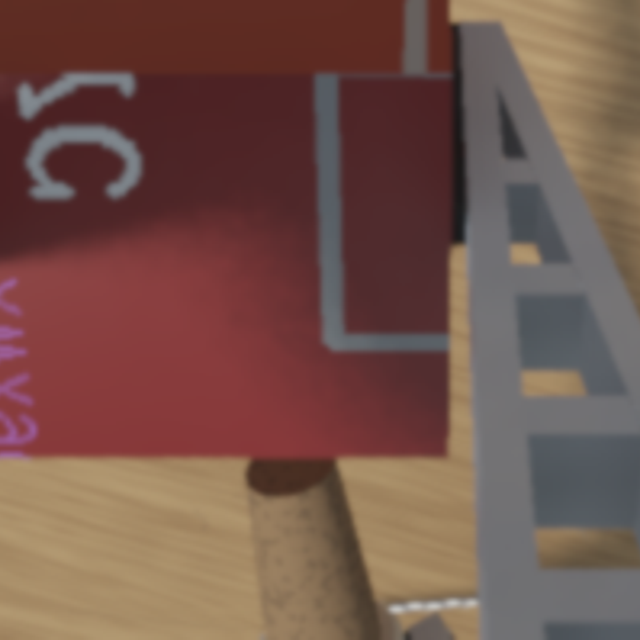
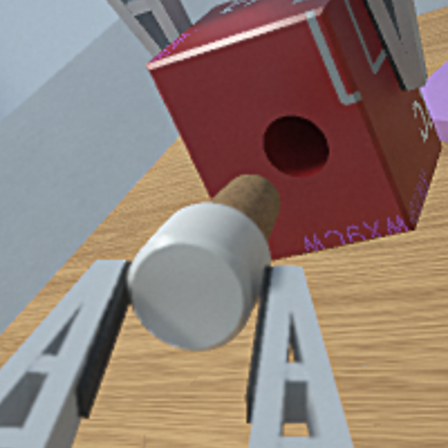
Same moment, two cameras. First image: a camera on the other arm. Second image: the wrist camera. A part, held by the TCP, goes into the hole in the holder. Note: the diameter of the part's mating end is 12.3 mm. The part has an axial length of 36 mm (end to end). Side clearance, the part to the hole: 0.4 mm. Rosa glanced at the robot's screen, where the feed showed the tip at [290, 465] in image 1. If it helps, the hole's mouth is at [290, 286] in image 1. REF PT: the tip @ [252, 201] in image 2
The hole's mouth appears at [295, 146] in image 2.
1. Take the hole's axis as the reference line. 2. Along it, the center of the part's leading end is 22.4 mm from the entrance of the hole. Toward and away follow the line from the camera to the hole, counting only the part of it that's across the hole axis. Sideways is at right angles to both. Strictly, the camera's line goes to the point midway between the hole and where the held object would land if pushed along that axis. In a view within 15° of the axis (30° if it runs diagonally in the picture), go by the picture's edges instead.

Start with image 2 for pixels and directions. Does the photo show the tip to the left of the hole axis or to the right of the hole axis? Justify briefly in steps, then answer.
Tip at [252, 201], hole at [295, 146]
Gap along the axis ≈ 22.4 mm
Pushed straight in, it lands at [290, 144]
Its miss has a component of 5.8 px left
Scale that way ≈ 5.26 px/mm
Offset = 5.8 / 5.26 = 1.1 mm
Answer: left
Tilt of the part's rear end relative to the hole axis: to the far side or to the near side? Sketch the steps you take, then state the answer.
If it were straight, the part would be seen about 36° from end-on
It's seen about 25° from end-on
Its rear end leans 36 - 25 = 11° to the near side, so its tip points to the far side
Answer: near side
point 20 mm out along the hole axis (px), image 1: [297, 441]
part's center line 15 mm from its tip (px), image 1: [314, 583]
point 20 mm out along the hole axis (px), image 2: [262, 198]
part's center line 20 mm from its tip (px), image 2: [220, 248]
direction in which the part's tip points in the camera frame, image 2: [0.15, -0.28, 0.95]
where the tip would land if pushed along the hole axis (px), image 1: [282, 291]
